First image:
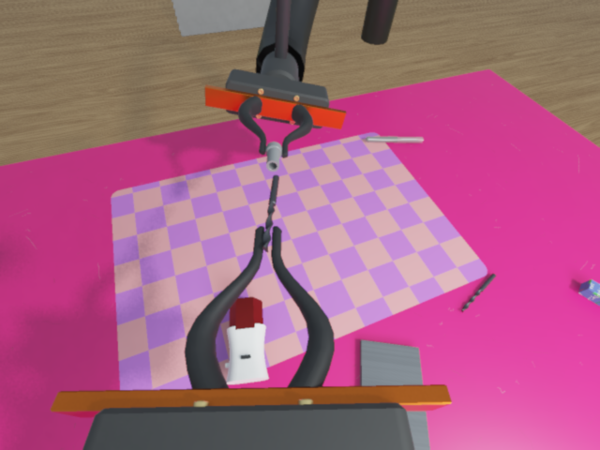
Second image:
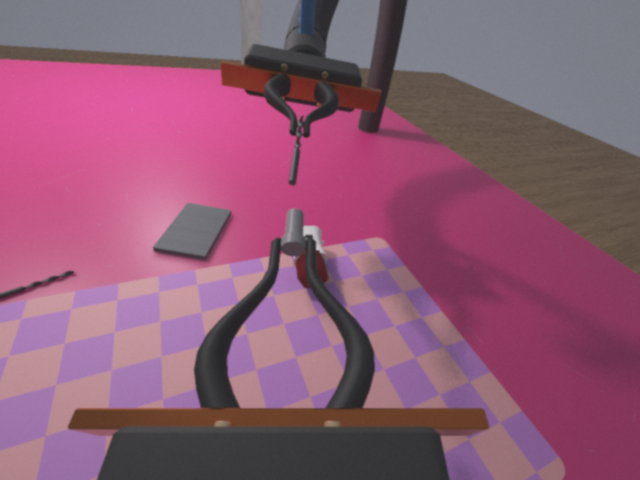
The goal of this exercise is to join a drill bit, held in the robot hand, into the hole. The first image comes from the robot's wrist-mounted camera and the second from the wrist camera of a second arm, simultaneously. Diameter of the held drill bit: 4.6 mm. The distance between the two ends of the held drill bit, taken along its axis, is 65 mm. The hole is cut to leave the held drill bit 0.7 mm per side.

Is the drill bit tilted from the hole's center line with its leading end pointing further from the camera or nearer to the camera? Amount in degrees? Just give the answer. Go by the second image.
3.6° further
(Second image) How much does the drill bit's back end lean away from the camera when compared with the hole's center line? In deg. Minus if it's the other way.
-3.6
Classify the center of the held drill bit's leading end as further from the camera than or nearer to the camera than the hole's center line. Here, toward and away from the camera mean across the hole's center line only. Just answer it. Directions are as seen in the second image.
nearer
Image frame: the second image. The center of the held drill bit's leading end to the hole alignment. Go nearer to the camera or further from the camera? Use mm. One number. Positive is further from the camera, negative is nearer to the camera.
5
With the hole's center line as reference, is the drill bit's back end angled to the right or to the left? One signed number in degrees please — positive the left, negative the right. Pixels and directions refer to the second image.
-2.5
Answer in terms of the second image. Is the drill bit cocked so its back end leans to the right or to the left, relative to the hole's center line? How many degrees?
2.5° right
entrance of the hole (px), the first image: [272, 166]
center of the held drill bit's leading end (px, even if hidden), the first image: [276, 177]
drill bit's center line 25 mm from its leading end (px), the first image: [272, 200]
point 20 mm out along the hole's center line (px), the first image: [271, 183]
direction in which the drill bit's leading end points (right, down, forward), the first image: [0.02, -0.67, 0.74]
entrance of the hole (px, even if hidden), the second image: [295, 214]
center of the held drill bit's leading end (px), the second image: [292, 183]
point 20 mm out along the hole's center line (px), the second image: [297, 189]
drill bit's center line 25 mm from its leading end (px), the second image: [296, 155]
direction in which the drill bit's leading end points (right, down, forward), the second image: [-0.05, 0.81, -0.58]
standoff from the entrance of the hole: 20 mm
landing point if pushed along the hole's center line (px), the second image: [290, 207]
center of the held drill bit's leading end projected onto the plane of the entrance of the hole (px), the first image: [277, 160]
